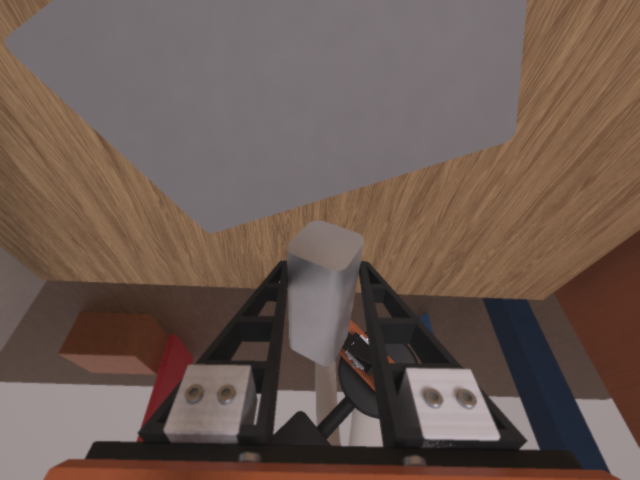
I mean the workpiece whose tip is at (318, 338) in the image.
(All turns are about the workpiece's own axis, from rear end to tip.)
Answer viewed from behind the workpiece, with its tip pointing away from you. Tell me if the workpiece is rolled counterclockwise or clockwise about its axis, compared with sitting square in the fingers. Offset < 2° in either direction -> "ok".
Clockwise
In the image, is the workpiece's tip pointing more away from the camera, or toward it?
Away
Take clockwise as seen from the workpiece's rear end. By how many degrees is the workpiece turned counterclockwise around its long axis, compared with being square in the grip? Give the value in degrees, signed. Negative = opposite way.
-28
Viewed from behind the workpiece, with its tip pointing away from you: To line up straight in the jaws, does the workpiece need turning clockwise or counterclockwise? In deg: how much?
Counterclockwise, 28°
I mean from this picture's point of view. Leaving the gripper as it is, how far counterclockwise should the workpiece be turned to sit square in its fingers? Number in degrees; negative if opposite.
28
